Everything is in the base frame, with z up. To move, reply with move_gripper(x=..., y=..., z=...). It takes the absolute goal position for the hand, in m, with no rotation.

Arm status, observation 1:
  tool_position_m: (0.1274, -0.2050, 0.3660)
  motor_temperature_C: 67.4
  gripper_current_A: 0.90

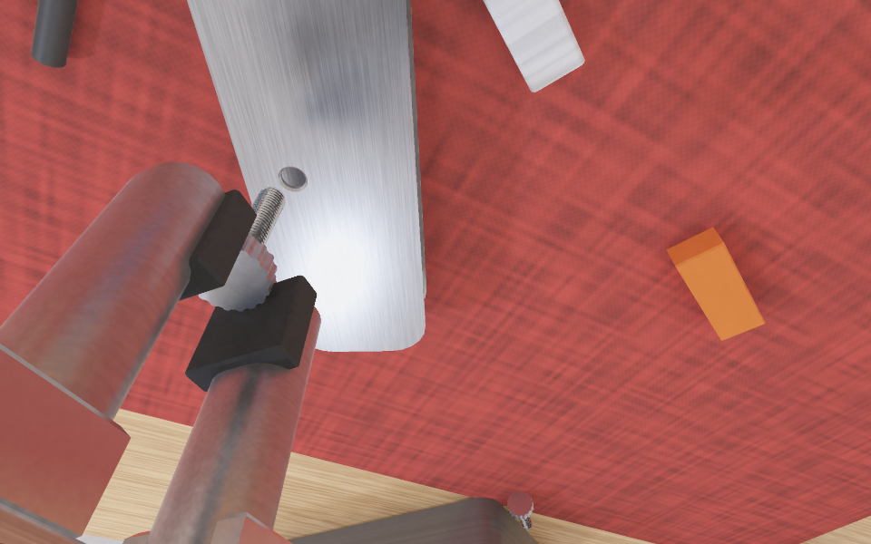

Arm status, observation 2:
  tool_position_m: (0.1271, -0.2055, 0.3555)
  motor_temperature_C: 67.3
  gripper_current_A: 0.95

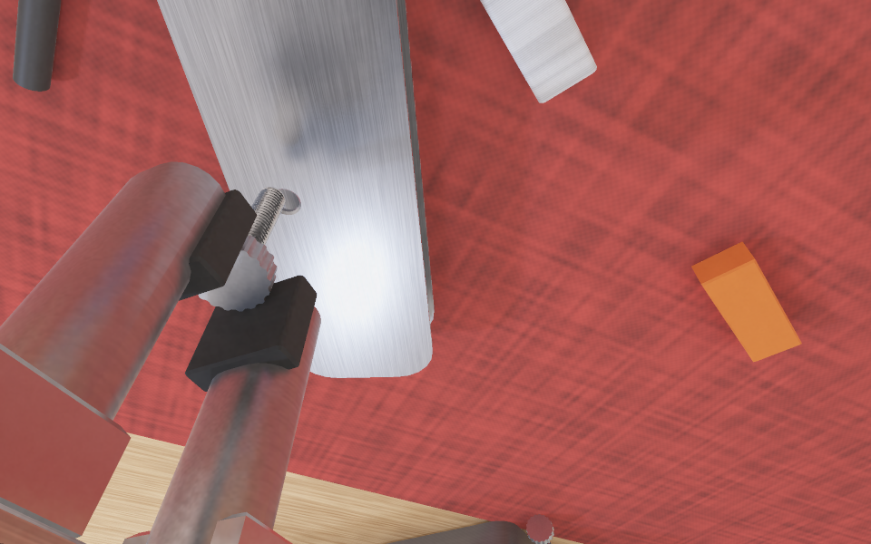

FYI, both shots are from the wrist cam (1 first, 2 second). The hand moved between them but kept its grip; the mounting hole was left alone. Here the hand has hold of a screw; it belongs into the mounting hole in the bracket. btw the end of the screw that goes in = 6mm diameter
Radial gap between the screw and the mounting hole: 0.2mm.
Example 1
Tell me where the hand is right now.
(0.1271, -0.2055, 0.3555)
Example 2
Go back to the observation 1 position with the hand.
move_gripper(x=0.1274, y=-0.2050, z=0.3660)
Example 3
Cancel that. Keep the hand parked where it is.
move_gripper(x=0.1271, y=-0.2055, z=0.3555)
